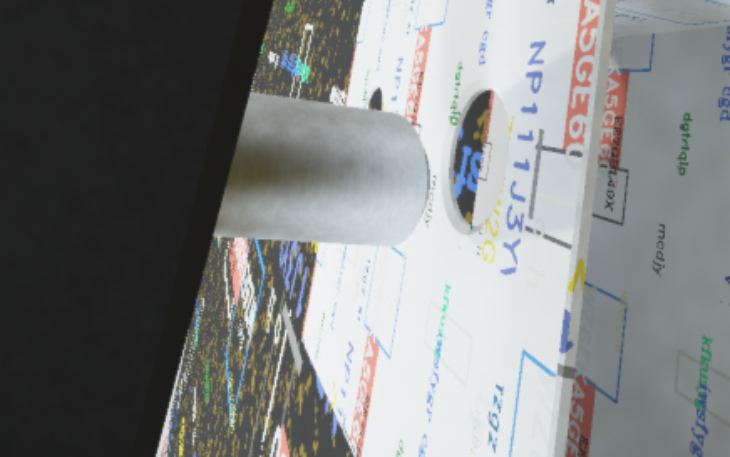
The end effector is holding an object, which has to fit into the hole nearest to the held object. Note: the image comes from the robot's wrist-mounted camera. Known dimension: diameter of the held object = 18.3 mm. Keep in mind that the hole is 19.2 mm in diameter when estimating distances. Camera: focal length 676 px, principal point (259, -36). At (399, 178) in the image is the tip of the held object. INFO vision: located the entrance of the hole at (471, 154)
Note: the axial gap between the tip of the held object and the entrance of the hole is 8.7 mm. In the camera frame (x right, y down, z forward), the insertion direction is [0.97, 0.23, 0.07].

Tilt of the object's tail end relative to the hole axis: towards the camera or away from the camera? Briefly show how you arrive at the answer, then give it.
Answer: If it were straight, the object would be seen about 71° from end-on
It's seen about 55° from end-on
Its tail end leans 71 - 55 = 16° towards the camera, so its tip points away from the camera
So: Towards
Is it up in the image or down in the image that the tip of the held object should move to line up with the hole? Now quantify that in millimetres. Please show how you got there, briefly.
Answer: Tip at (399, 178), hole at (471, 154)
Gap along the axis ≈ 8.7 mm
Pushed straight in, it lands at (457, 191)
Its miss has a component of 39.1 px down in the image
Scale that way ≈ 7.2 px/mm
Offset = 39.1 / 7.2 = 5.4 mm
So: 5.4 mm up
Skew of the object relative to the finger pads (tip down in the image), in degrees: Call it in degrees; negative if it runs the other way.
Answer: 3
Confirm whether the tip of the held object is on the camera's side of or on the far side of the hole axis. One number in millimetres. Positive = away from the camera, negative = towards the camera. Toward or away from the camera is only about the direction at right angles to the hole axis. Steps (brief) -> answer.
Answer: Tip at (399, 178), hole at (471, 154)
Gap along the axis ≈ 8.7 mm
Pushed straight in, it lands at (457, 191)
Its miss has a component of 9.8 px away from the camera
Scale that way ≈ 2.93 px/mm
Offset = 9.8 / 2.93 = 3.3 mm
So: 3.3
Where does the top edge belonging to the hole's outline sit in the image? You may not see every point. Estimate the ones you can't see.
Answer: (480, 87)
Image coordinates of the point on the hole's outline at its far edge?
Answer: (445, 150)
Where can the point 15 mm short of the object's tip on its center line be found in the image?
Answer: (306, 169)
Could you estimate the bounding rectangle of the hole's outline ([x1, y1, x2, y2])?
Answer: [444, 87, 504, 225]
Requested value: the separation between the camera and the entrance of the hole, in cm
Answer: 10.4 cm
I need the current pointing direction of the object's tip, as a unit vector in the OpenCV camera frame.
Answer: [0.91, 0.20, 0.36]
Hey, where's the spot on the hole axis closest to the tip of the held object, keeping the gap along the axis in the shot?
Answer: (413, 141)
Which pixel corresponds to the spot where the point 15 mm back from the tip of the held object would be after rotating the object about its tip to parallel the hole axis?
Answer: (298, 157)
